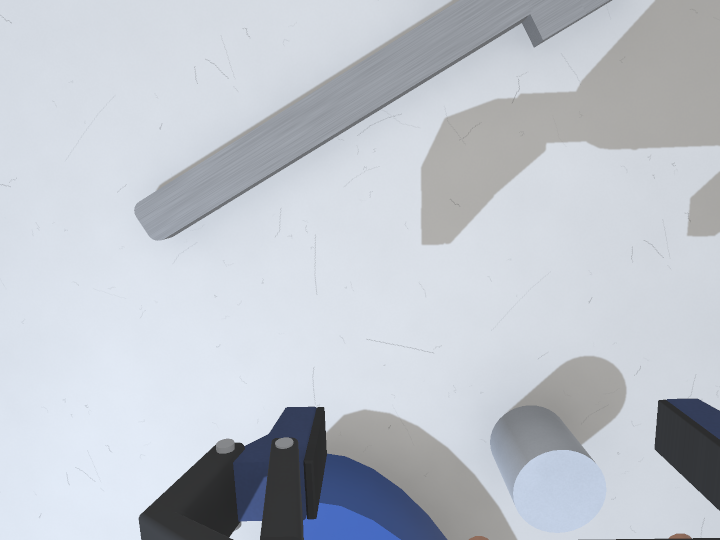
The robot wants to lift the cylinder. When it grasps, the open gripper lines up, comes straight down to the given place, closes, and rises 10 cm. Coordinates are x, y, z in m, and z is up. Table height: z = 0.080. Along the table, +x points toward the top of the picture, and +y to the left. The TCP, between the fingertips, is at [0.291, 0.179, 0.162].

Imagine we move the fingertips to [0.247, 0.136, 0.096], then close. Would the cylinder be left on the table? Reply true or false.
false

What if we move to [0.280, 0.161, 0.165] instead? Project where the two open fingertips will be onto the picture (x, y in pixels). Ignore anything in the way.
[384, 469] and [717, 463]

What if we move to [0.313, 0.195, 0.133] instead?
[288, 335] and [568, 327]

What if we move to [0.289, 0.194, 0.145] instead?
[287, 411] and [581, 405]

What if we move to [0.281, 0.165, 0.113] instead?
[372, 394] and [619, 388]

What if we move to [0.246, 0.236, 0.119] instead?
[200, 476] and [441, 471]

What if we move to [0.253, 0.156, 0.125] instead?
[395, 473] and [651, 469]
